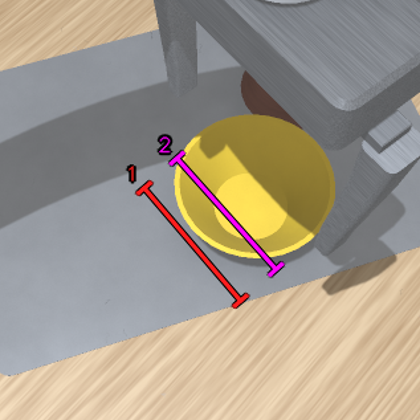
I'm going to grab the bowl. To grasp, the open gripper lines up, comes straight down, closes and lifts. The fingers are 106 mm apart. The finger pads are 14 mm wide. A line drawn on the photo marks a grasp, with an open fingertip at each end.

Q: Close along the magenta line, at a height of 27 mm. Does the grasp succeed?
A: Yes
